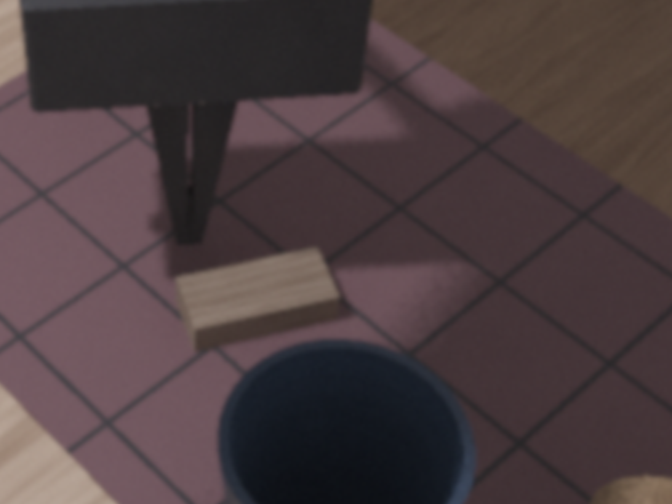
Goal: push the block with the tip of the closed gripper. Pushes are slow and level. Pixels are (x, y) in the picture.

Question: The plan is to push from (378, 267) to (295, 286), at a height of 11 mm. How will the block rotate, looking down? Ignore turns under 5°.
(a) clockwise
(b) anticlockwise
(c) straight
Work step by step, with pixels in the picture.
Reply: In the picture, it goes mostly left.
The center of mass is at (256, 298).
The push's line passes through the center of mass.
Pushing left, through the center of mass, slides it with almost no turn.
Answer: c
